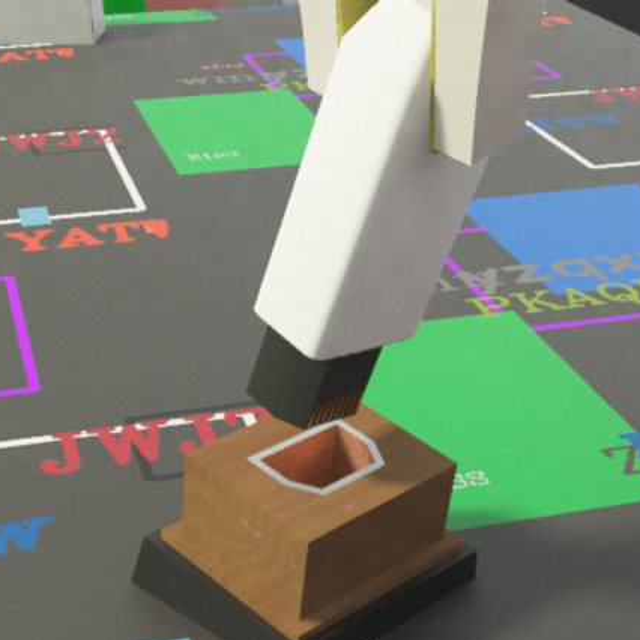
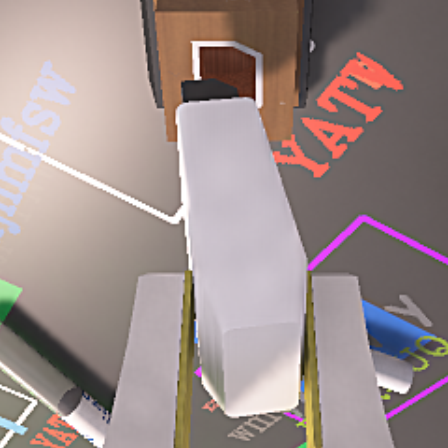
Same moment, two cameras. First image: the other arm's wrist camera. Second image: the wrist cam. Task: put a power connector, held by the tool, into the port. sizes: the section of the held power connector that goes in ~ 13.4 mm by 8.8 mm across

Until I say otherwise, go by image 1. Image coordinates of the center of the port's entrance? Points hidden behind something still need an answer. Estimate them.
(323, 458)
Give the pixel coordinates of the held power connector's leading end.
(306, 403)
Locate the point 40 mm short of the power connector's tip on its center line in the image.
(418, 103)
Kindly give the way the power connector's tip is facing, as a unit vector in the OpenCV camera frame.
[-0.32, 0.73, 0.61]
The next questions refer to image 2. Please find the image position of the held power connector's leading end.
(210, 114)
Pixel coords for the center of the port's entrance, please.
(228, 81)
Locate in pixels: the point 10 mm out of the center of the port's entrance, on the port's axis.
(226, 118)
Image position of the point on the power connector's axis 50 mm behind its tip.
(260, 364)
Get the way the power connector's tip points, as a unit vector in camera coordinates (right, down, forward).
[-0.14, -0.47, 0.87]
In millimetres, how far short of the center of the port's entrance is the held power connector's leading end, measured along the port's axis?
7.4 mm
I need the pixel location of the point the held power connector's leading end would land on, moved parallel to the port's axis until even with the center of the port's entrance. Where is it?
(211, 87)
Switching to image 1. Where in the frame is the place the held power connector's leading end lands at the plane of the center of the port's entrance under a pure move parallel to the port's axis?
(301, 451)
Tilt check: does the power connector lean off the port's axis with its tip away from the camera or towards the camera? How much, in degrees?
Towards, 1 deg
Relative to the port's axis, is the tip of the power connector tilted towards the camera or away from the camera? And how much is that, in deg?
Towards, 1 deg
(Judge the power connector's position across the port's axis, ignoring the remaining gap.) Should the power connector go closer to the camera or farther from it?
Closer
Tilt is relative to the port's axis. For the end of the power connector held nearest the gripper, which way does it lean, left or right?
right
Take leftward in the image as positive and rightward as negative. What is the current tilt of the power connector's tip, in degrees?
12°
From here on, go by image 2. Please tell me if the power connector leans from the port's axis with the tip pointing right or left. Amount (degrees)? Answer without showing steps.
Left, 8 deg
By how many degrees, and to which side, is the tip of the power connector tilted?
8° to the left
